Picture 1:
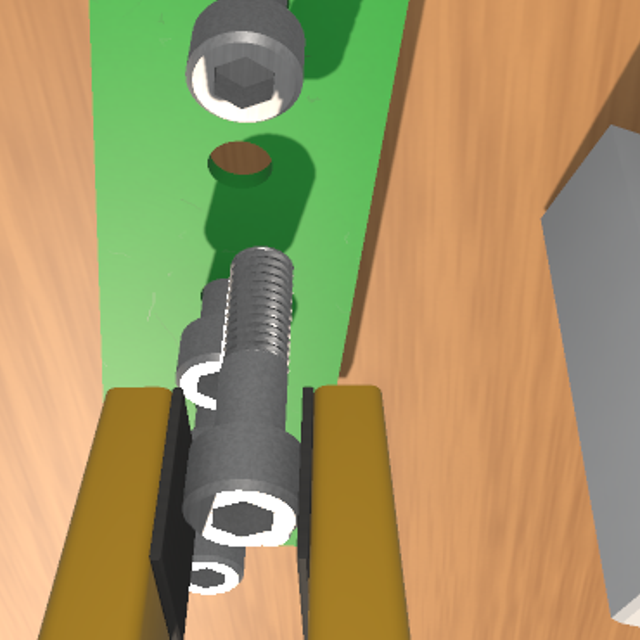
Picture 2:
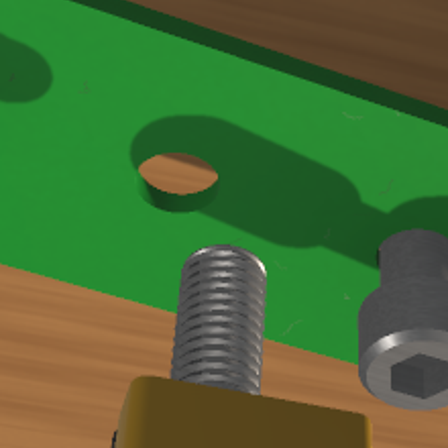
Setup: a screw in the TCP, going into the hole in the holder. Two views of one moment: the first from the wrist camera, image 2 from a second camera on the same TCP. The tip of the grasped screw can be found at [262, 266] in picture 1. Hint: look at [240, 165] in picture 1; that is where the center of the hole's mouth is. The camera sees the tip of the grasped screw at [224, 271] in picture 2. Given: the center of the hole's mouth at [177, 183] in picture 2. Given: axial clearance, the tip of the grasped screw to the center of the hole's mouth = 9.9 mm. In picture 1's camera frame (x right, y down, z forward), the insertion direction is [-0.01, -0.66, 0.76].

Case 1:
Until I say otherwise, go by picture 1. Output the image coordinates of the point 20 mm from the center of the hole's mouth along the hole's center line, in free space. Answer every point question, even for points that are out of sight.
[223, 327]

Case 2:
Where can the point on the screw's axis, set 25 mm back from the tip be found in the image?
[243, 511]

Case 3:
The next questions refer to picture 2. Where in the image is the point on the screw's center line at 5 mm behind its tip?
[219, 327]

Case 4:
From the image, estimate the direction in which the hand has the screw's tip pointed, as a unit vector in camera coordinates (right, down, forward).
[-0.01, -0.66, 0.75]

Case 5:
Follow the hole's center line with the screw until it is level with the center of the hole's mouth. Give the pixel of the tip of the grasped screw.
[232, 170]

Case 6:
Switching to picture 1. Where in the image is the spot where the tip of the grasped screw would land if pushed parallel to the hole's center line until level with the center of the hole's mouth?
[267, 191]

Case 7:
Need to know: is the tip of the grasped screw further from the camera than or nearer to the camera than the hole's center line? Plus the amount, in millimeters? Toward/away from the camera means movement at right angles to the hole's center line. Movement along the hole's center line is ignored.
further, 3.2 mm

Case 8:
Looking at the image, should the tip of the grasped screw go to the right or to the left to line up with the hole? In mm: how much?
left, 3.0 mm

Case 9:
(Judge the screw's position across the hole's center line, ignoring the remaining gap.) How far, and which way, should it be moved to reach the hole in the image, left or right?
3.0 mm left
